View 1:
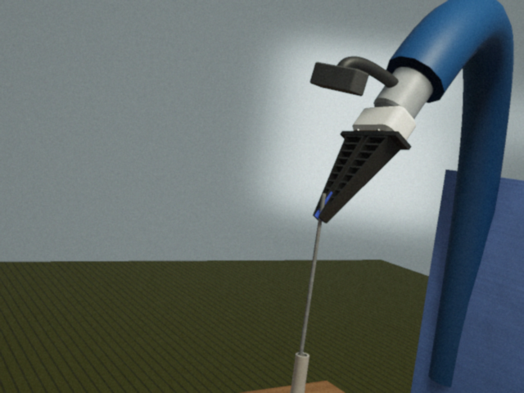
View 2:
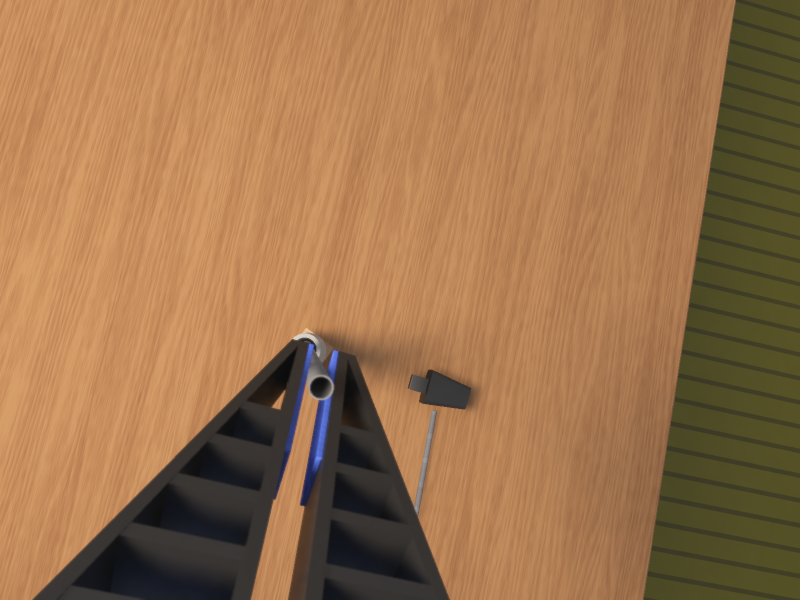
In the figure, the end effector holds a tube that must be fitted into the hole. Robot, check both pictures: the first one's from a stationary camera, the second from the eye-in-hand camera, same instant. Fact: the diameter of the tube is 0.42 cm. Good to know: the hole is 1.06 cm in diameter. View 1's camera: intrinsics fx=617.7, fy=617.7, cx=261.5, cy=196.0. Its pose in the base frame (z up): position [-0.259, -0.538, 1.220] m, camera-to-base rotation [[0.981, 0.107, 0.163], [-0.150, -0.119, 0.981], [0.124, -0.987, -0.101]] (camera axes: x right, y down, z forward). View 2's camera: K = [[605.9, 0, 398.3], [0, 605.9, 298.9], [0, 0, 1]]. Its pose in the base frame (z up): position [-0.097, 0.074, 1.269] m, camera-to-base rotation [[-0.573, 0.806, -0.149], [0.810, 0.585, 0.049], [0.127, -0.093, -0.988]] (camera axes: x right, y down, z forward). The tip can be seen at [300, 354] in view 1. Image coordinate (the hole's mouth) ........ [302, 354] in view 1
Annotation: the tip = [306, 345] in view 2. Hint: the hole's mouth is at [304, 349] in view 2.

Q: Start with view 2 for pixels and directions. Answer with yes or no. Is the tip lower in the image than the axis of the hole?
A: no
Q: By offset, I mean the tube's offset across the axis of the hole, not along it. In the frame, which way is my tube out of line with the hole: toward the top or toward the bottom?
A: top
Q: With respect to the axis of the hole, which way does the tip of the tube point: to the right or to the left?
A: left
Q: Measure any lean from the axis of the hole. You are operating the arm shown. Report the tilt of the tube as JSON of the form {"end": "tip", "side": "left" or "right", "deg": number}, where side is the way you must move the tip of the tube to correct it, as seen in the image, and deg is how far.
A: {"end": "tip", "side": "right", "deg": 2.2}
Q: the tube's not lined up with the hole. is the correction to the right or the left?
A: to the left
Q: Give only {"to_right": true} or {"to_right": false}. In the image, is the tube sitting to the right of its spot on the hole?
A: {"to_right": true}
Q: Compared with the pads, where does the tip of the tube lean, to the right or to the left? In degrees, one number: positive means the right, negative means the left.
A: 0.0
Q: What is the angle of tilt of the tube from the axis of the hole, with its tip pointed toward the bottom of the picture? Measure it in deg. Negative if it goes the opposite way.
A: -3.4
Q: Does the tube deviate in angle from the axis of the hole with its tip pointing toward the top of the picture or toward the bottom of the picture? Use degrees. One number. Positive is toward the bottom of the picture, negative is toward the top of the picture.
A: -3.4
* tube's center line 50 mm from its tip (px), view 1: [307, 307]
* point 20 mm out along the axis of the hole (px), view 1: [305, 336]
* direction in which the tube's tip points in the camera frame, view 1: [-0.14, 0.99, 0.03]
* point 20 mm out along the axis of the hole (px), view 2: [303, 348]
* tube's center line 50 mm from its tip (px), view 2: [308, 351]
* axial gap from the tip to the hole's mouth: 0 mm
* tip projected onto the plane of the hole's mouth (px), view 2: [306, 345]
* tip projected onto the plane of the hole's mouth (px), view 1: [300, 354]
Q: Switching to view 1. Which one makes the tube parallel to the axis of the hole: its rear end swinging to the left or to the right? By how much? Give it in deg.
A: left, 0.5 degrees
